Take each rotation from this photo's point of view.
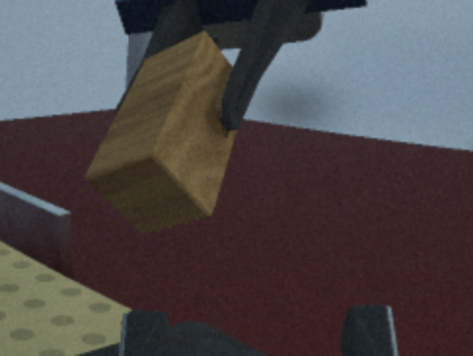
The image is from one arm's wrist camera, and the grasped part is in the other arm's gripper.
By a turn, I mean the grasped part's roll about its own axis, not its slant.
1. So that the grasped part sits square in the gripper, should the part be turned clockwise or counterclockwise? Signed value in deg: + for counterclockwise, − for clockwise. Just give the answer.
-19
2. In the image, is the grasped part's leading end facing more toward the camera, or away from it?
Toward
